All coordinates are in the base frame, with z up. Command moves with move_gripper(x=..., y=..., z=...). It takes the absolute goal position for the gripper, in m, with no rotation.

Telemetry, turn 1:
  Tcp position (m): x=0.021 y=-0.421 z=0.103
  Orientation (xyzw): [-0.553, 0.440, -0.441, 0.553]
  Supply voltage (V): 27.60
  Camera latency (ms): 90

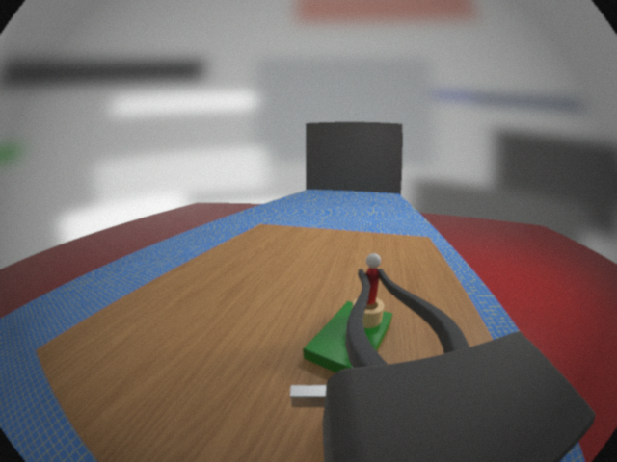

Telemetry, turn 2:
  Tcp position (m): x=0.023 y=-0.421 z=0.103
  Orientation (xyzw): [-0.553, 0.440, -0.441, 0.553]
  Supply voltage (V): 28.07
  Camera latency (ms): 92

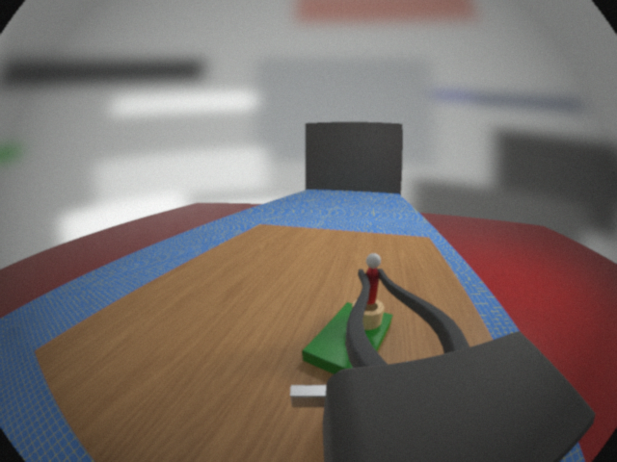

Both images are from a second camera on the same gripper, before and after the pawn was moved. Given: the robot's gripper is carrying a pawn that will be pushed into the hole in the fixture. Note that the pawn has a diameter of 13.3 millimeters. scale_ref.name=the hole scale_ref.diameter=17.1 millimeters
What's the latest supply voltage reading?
28.07 V
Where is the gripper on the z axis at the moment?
0.103
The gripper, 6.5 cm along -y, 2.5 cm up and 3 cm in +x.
move_gripper(x=0.053, y=-0.486, z=0.128)
